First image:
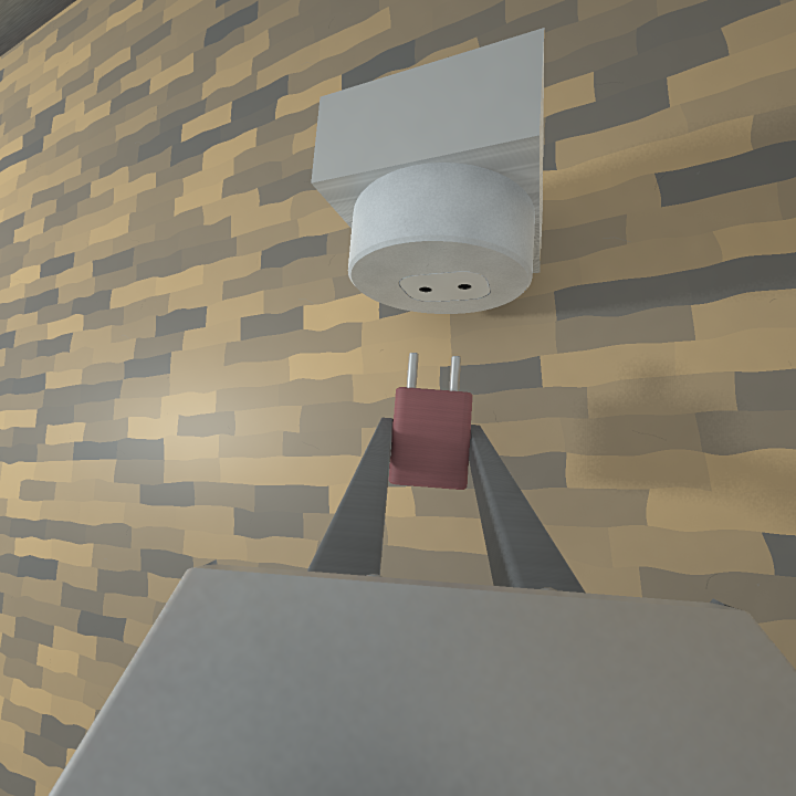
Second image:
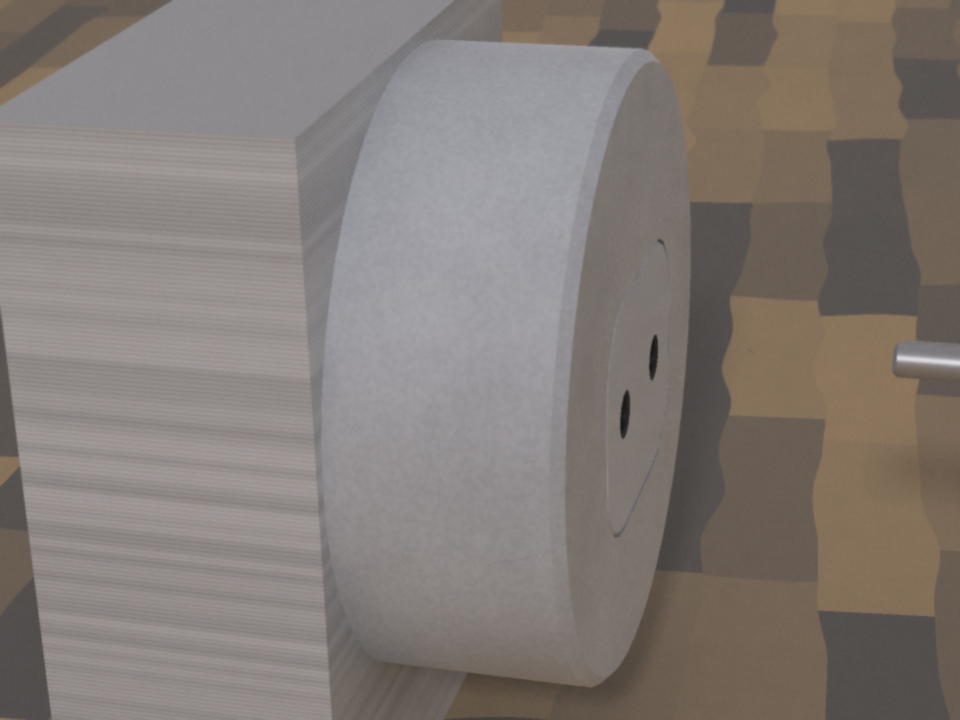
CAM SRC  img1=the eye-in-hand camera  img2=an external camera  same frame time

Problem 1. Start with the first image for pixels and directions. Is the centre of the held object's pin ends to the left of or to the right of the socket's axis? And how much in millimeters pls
2.3 mm left
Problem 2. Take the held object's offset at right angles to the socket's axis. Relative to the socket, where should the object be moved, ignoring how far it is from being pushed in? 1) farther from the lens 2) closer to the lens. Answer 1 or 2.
1
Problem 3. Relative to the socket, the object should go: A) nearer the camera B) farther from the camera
B
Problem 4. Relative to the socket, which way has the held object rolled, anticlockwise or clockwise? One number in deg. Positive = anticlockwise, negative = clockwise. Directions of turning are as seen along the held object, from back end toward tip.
-22
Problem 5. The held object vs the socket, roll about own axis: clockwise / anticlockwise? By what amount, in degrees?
22° clockwise
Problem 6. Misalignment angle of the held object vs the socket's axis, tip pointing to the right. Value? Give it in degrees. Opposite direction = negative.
0
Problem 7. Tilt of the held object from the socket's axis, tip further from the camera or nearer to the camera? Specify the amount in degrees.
0°
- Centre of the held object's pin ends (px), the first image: (435, 354)
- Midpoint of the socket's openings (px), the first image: (444, 288)
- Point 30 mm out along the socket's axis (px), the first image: (440, 350)
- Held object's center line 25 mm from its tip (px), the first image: (431, 410)
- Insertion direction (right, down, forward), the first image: [0.08, -0.99, 0.09]
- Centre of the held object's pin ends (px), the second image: (899, 357)
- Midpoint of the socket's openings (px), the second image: (639, 385)
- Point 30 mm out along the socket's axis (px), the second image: (867, 404)
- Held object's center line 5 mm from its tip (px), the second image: (939, 360)
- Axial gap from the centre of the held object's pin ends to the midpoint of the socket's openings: 33.7 mm
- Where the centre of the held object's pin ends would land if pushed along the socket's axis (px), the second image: (639, 336)
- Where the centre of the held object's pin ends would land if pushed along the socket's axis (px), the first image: (440, 282)
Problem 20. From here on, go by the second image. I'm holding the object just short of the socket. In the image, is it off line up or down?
up
